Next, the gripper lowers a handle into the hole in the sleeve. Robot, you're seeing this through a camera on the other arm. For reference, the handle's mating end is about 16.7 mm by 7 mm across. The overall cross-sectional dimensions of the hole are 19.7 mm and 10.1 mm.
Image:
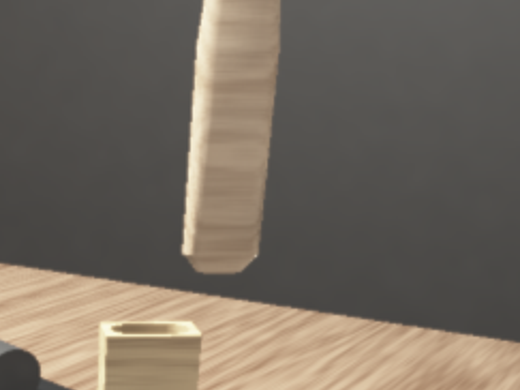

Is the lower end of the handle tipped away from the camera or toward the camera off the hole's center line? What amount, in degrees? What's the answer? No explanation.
0°
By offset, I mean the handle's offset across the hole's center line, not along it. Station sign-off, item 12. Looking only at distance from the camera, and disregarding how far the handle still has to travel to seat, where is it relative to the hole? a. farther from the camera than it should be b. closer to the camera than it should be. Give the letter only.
b
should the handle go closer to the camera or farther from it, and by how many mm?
farther from the camera, 9.4 mm
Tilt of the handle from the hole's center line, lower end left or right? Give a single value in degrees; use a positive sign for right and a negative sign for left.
0
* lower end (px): [218, 270]
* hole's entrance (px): [149, 328]
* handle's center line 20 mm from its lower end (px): [226, 178]
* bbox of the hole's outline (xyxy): [109, 323, 189, 334]
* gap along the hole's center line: 16.6 mm
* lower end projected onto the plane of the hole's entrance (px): [212, 341]
